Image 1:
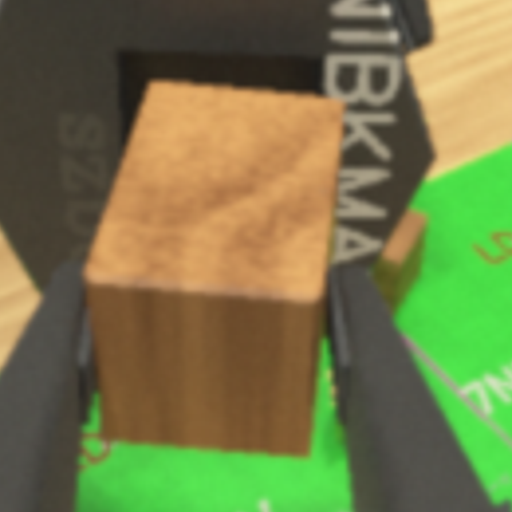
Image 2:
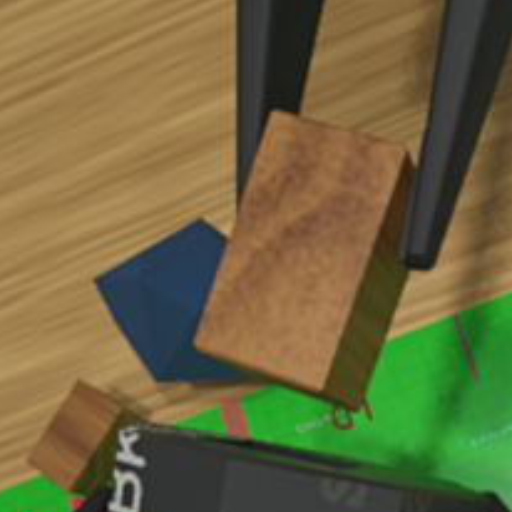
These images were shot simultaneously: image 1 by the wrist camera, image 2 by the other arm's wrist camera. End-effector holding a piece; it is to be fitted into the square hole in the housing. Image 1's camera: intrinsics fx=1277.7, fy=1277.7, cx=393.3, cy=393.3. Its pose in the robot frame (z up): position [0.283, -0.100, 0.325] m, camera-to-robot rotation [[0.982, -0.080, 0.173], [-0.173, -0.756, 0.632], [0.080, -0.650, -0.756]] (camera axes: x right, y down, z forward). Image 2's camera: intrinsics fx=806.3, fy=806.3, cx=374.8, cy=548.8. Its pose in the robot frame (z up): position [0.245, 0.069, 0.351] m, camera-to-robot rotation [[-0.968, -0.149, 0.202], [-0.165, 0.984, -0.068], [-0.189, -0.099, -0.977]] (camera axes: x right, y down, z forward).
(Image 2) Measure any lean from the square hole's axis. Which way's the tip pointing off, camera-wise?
Toward the camera.
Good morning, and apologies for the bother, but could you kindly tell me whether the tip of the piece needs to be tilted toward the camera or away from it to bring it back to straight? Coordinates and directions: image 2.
Away
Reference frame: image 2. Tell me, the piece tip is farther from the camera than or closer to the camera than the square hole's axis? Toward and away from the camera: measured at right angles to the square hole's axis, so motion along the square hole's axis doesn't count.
closer
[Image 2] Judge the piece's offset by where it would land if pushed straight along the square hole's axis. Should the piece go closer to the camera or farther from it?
Farther
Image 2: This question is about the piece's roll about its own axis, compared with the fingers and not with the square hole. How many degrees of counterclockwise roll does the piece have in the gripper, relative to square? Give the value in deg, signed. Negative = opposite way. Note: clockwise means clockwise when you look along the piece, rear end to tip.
0
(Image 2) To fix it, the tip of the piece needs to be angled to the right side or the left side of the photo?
It needs to be angled to the right side.
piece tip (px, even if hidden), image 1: [248, 170]
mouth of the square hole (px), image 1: [221, 146]
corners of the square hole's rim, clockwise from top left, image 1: [116, 49], [324, 56], [314, 233], [125, 230]
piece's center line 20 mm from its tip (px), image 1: [228, 260]
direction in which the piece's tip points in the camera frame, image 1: [0.03, -0.67, 0.74]
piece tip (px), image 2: [280, 383]
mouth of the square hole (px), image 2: [291, 453]
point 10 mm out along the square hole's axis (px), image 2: [301, 399]
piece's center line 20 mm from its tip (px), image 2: [318, 276]
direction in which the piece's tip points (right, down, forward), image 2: [-0.34, 0.93, 0.10]
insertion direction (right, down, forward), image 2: [-0.20, 0.97, 0.15]
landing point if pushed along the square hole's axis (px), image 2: [268, 449]
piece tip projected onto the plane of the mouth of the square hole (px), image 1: [246, 129]
